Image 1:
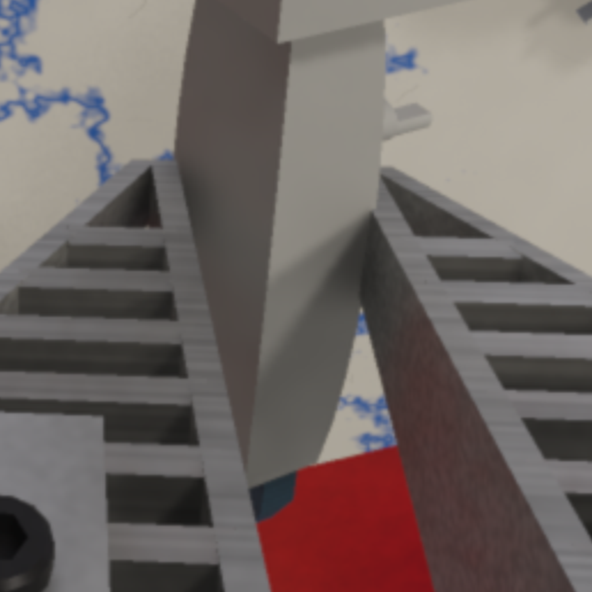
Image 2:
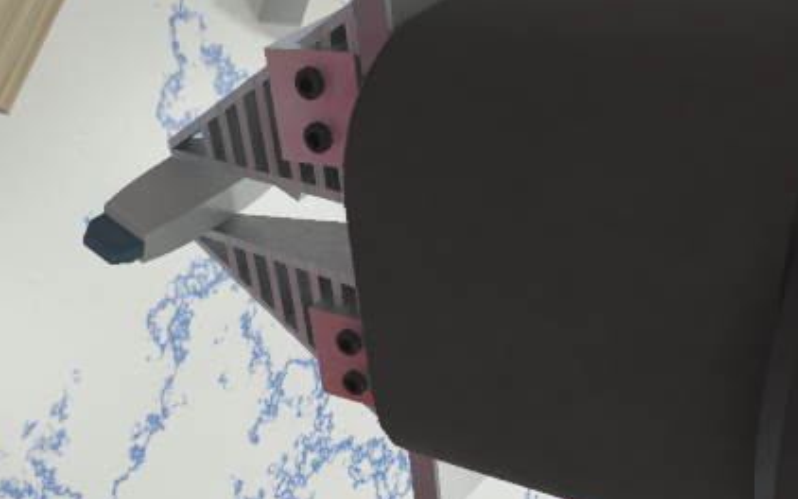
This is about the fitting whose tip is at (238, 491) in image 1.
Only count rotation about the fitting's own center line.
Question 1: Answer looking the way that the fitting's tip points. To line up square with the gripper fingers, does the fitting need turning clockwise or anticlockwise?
Clockwise
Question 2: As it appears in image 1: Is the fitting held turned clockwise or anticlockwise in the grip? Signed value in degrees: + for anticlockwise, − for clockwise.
26.4
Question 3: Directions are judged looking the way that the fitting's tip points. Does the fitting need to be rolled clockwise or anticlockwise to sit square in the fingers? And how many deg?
Clockwise, 26.4°
